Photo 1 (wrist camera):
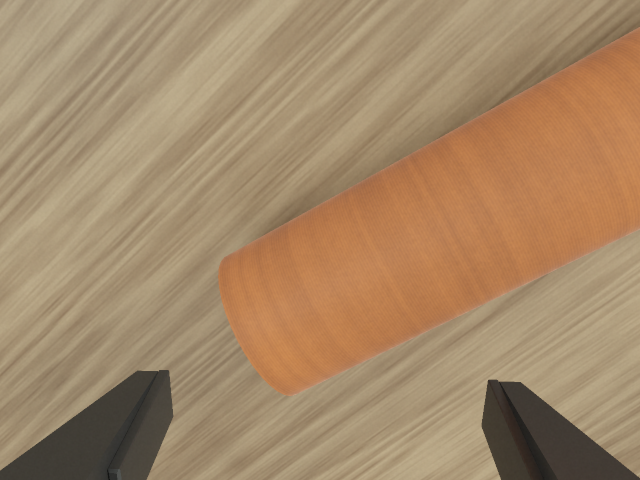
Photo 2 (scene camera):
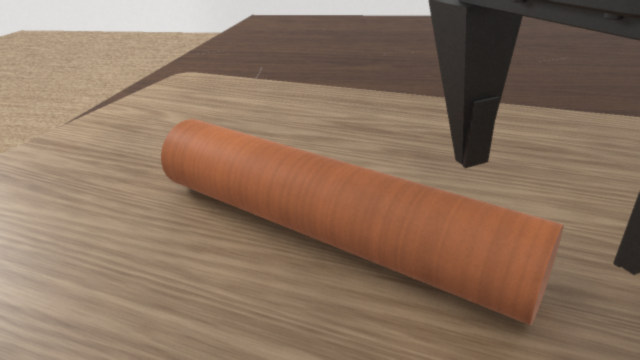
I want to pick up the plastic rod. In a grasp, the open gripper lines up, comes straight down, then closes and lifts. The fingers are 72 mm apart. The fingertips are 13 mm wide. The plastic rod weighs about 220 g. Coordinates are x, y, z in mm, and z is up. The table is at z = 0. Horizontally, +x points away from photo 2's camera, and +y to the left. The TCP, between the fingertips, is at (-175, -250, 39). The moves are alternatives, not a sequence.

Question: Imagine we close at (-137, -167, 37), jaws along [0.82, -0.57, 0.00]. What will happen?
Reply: It slips out of the fingers as they lift.

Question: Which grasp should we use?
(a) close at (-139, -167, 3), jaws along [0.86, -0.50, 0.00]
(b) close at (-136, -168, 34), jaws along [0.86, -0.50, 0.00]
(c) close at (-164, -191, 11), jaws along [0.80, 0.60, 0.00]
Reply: (a)

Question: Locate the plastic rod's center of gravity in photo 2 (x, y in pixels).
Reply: (327, 199)
